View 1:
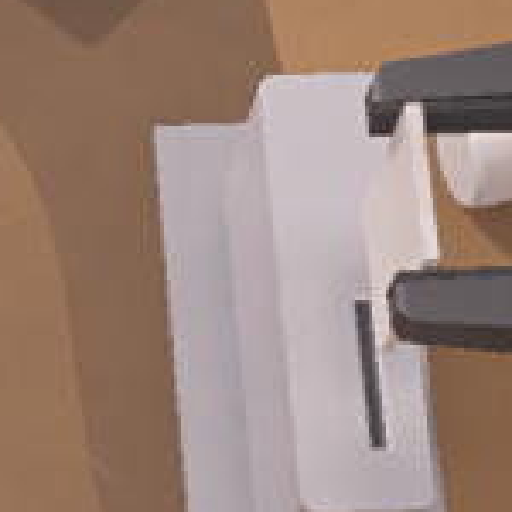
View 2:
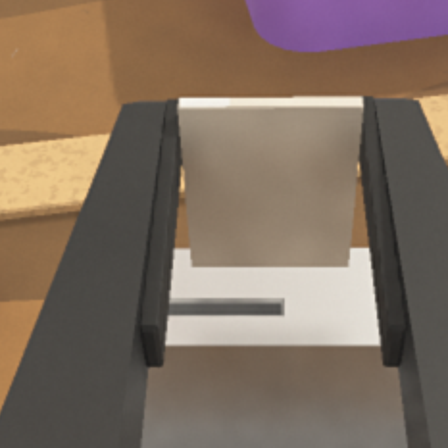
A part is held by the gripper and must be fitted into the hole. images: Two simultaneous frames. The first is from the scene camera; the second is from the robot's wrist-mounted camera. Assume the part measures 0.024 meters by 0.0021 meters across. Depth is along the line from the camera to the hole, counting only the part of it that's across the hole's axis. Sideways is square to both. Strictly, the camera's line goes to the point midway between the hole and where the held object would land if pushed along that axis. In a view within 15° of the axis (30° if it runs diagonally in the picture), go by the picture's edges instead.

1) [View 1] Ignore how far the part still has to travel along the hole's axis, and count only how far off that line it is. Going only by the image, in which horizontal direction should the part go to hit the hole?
Rightward

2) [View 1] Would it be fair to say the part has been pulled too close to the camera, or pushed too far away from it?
pushed
